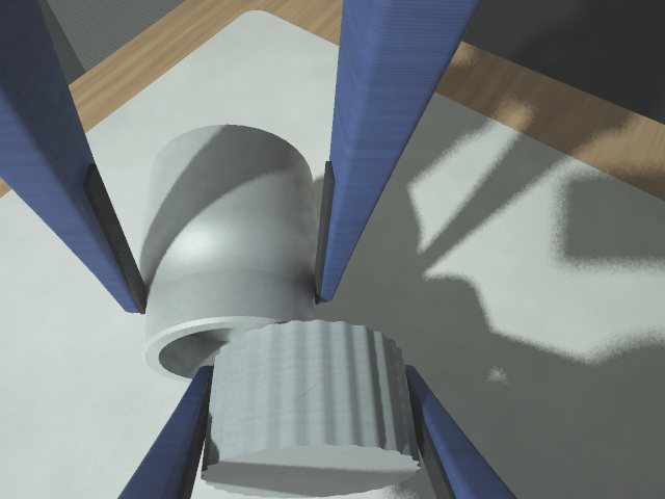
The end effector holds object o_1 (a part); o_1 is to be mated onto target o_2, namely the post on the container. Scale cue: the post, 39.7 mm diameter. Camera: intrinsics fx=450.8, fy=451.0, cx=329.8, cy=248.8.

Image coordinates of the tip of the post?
(233, 358)
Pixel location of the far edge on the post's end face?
(239, 384)
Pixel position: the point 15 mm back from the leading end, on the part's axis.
(311, 431)
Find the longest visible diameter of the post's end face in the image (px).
170
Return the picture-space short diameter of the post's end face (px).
63
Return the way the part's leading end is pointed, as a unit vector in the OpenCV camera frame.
[-0.05, -0.78, 0.63]
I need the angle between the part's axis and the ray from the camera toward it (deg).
65.7
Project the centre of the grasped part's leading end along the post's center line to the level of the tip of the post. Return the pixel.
(309, 357)
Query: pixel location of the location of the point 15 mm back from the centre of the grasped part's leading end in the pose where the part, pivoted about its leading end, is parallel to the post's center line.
(315, 432)
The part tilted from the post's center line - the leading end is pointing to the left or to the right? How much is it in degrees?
4.3° right
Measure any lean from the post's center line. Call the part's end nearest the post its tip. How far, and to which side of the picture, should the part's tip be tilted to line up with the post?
4.3° to the left
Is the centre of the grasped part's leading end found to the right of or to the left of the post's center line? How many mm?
18 mm right
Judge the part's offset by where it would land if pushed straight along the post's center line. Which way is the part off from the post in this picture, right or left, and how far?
Right, 18 mm
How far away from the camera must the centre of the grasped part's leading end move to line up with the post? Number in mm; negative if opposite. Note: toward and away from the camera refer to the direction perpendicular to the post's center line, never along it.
-3
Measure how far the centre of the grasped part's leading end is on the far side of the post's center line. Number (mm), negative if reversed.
3
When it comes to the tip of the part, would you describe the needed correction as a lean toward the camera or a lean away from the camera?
Toward
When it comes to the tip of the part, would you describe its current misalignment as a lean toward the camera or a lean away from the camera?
Away
